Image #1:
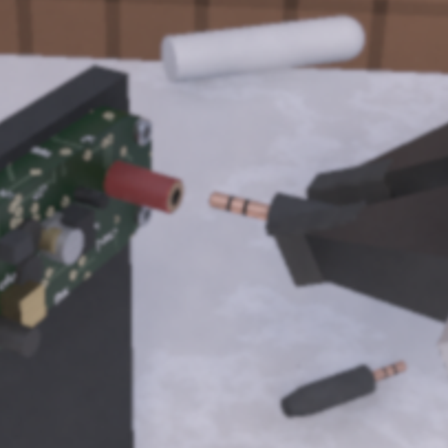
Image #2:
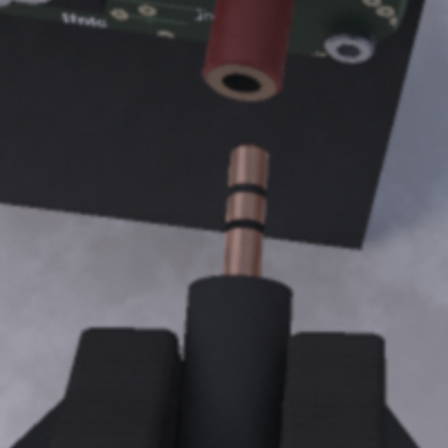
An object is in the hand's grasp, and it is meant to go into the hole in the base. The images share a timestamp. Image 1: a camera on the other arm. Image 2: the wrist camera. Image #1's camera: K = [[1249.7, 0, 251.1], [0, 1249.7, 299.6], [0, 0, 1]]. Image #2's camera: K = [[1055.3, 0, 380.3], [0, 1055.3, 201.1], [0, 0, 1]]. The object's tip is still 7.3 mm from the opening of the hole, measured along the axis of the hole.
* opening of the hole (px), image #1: [175, 196]
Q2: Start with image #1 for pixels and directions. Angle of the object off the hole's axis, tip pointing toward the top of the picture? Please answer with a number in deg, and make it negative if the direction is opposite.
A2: -3
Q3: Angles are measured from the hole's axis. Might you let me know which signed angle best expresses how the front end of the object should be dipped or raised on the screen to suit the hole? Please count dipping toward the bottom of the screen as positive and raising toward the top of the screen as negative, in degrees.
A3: -3°
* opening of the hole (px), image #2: [241, 83]
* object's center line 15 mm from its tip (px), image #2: [240, 301]
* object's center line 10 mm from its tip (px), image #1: [255, 209]
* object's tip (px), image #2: [250, 149]
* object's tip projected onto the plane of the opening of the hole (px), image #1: [180, 189]
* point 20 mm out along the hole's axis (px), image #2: [208, 275]
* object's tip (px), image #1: [211, 198]
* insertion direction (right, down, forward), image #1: [-0.89, -0.29, 0.36]
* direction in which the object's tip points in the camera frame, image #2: [0.01, -0.92, 0.39]
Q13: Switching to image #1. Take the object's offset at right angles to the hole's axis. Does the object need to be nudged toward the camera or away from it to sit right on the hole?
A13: Toward it
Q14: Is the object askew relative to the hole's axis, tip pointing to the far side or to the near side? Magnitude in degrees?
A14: near side, 4°
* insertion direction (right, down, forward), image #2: [0.10, -0.91, 0.39]
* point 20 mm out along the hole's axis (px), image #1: [261, 222]
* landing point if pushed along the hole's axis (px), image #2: [261, 82]
